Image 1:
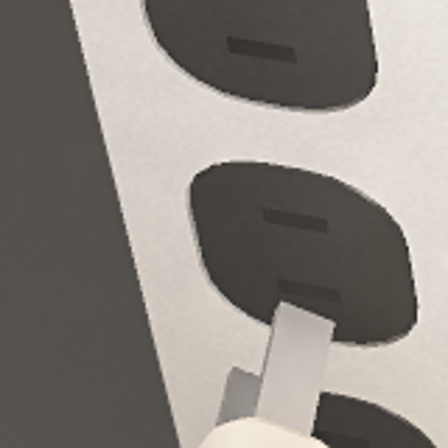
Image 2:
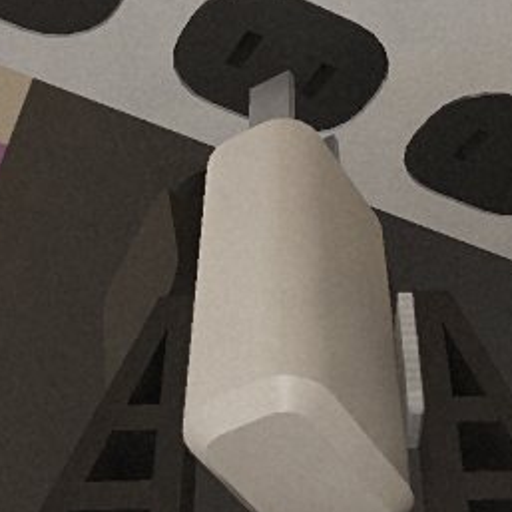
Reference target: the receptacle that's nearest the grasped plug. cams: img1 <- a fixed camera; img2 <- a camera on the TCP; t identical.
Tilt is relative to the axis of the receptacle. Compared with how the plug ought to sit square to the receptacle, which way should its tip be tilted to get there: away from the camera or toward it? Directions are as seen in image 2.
Toward it
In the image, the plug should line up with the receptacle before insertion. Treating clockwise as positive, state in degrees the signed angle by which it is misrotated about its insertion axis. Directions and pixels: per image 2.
+30°
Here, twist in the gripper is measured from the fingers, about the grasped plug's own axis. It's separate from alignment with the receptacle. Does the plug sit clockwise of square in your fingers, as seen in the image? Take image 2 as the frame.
No
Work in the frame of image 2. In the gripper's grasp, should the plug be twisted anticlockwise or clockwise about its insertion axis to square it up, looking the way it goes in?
Clockwise
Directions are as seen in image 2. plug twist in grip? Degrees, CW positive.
-29°
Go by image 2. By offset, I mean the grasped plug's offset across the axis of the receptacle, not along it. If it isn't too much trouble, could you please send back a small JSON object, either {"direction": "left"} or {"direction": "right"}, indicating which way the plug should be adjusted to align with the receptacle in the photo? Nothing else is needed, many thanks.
{"direction": "left"}
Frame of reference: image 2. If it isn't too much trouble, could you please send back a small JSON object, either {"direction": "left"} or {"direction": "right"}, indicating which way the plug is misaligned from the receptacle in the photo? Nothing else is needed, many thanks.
{"direction": "right"}
